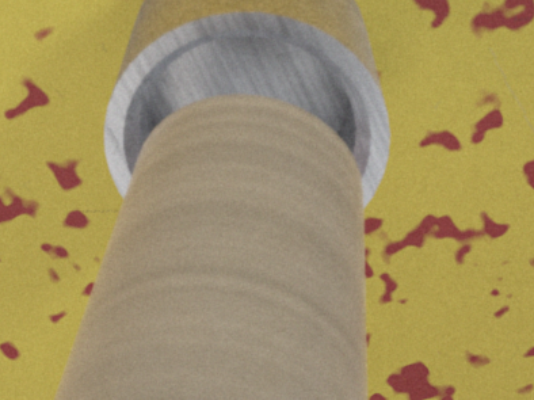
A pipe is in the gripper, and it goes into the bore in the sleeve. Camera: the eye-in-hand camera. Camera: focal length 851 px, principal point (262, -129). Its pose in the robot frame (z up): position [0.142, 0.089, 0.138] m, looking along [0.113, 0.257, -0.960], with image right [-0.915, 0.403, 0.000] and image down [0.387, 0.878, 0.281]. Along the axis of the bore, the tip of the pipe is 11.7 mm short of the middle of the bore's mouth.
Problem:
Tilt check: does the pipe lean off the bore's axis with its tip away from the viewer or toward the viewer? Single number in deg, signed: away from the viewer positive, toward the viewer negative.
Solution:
-5
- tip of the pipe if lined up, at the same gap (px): (245, 192)
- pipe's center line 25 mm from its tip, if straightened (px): (244, 340)
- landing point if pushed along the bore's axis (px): (249, 140)

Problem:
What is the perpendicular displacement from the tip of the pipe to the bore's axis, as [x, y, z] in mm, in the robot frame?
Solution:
[0.4, 0.2, 0.0]
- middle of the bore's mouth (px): (247, 142)
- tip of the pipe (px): (248, 190)
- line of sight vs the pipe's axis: 42°
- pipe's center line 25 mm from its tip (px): (222, 352)
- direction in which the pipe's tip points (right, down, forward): [0.10, -0.35, 0.93]
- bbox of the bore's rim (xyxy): [136, 42, 357, 235]

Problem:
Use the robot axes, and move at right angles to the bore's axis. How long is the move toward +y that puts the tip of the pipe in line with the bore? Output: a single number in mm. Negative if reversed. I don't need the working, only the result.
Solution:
0

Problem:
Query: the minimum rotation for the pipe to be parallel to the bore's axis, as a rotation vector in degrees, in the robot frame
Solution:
[2, -7, 0]

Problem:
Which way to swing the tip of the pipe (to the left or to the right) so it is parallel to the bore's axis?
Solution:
left
